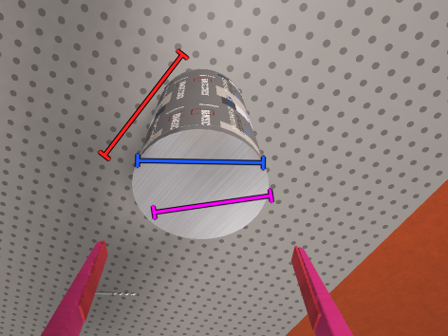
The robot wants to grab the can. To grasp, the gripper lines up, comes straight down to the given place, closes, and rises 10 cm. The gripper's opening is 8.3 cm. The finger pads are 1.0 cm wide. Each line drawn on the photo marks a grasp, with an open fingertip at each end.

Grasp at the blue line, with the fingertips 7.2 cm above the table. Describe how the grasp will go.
It's held firmly, and lifts cleanly.
